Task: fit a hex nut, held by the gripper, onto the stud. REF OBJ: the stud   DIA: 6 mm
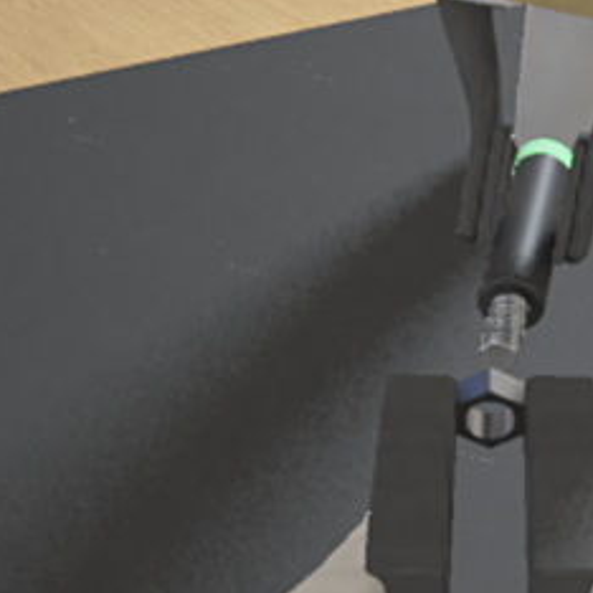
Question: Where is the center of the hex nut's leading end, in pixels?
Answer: (490, 396)
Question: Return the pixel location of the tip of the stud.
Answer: (497, 357)
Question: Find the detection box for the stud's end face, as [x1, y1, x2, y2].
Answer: [478, 343, 516, 371]
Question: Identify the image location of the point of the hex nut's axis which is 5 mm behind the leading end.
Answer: (490, 420)
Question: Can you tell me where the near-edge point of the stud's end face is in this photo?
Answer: (501, 343)
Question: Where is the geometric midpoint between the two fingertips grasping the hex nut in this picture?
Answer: (490, 406)
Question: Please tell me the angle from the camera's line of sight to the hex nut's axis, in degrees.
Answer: 42 deg
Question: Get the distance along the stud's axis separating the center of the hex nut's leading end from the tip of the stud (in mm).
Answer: 9.8 mm
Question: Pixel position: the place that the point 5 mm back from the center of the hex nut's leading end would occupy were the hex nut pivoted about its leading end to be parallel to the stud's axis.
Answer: (484, 420)
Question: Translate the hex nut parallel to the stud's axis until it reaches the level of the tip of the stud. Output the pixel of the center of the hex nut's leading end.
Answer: (501, 350)
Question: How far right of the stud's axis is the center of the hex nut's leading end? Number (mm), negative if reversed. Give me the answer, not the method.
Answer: 0.3
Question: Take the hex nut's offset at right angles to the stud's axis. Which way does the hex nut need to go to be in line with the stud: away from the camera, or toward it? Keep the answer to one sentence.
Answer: It needs to go away from the camera.
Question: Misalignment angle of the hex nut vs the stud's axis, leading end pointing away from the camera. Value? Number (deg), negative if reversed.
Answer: 4
